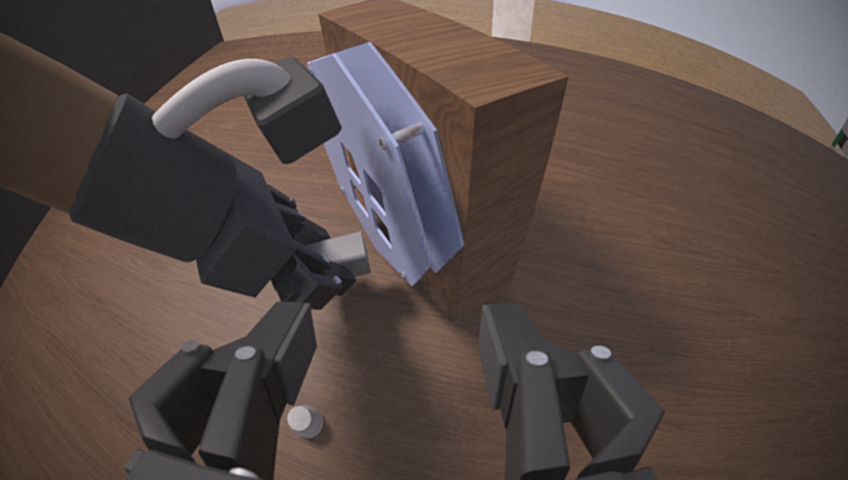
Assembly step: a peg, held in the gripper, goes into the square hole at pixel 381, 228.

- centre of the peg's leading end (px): (366, 252)
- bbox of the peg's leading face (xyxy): [360, 229, 371, 274]
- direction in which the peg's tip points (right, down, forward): [0.97, -0.24, 0.10]
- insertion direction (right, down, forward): [0.84, -0.46, 0.29]
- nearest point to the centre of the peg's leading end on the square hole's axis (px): (362, 237)
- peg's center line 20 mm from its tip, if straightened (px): (338, 267)
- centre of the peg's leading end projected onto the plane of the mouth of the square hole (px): (383, 243)
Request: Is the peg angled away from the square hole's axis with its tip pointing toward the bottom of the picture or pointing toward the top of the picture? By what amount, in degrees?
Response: down, 14 degrees
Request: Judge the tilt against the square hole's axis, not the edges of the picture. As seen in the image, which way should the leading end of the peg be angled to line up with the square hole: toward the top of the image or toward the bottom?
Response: top
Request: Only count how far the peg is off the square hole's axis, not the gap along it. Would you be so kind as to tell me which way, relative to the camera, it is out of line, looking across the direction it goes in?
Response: Away from the camera
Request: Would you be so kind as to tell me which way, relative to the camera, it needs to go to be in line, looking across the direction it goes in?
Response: Toward the camera
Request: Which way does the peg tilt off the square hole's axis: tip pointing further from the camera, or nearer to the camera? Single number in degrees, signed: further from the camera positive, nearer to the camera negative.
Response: -12
